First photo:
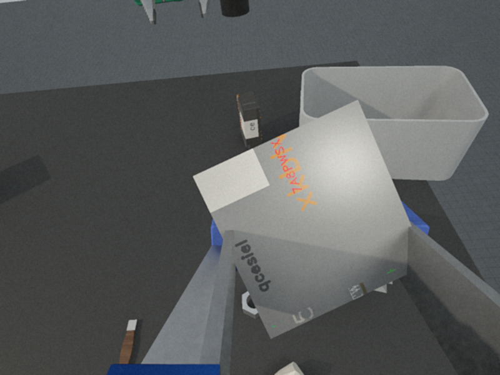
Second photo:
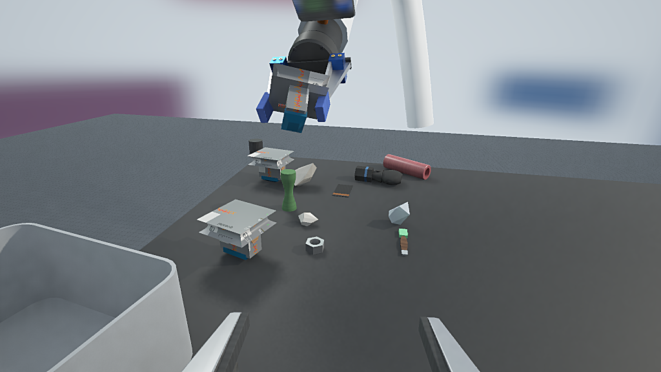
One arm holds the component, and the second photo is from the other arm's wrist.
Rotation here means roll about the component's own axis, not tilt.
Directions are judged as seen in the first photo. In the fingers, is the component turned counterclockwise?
yes
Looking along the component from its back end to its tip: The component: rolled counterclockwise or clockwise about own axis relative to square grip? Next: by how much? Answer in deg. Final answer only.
counterclockwise, 25°
